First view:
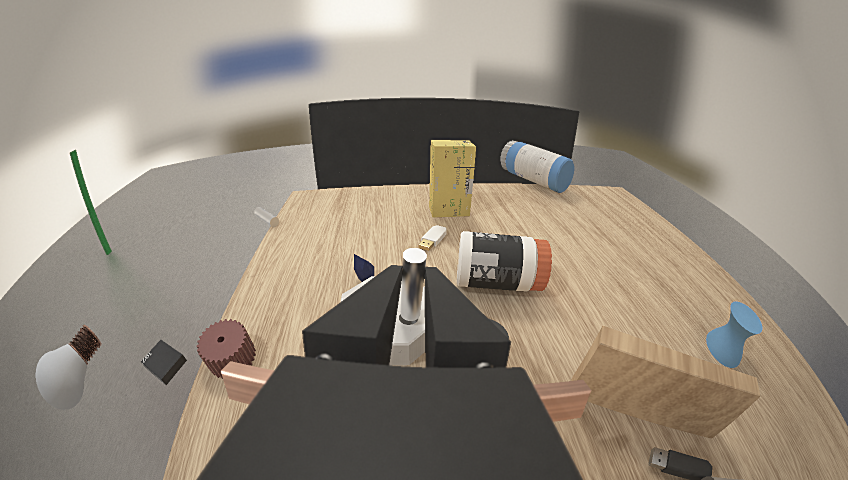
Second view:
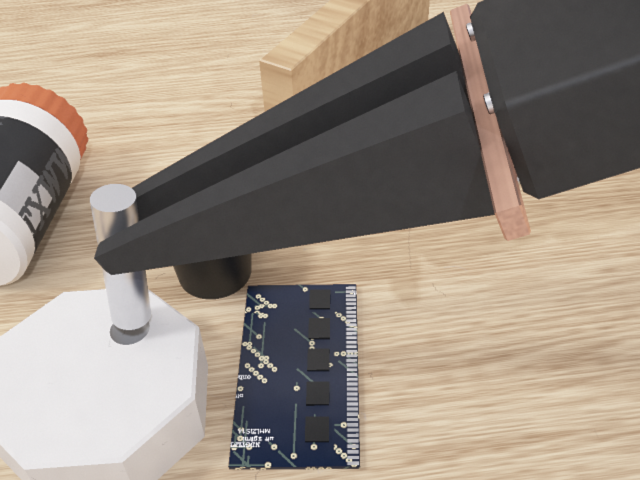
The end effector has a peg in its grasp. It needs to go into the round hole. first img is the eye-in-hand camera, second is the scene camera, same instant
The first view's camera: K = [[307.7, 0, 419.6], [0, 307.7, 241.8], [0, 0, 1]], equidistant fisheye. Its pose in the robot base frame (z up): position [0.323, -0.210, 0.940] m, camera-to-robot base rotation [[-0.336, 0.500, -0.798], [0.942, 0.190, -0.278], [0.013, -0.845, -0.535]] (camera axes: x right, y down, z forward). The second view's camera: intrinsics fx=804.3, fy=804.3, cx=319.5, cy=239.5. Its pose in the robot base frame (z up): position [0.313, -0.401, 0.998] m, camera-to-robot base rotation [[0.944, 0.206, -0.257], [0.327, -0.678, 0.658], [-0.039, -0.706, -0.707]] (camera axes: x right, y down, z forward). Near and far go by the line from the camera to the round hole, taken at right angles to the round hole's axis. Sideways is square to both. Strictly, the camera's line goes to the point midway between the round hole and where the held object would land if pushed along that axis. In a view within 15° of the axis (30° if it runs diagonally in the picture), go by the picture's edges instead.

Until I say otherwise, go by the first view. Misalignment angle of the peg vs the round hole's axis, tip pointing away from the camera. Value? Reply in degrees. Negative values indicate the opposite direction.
5
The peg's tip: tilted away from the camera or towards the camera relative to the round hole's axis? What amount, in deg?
5° away
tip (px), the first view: [410, 313]
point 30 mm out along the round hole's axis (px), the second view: [109, 268]
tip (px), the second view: [131, 315]
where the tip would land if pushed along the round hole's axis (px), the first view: [410, 319]
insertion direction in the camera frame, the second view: [0.04, 0.71, 0.71]
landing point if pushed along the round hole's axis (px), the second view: [134, 326]
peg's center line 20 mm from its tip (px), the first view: [411, 292]
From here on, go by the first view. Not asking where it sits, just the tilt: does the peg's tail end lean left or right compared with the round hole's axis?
right
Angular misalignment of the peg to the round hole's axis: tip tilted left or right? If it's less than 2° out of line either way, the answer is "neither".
left
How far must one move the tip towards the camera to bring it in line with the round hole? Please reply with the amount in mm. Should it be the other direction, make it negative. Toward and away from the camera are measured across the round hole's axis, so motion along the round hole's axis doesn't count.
-2
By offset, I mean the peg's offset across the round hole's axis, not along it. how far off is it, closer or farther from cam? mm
closer, 2 mm
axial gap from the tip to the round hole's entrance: 6 mm
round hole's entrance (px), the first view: [408, 317]
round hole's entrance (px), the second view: [129, 329]
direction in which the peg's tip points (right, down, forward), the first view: [-0.07, 0.79, 0.61]
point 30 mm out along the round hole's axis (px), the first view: [408, 283]
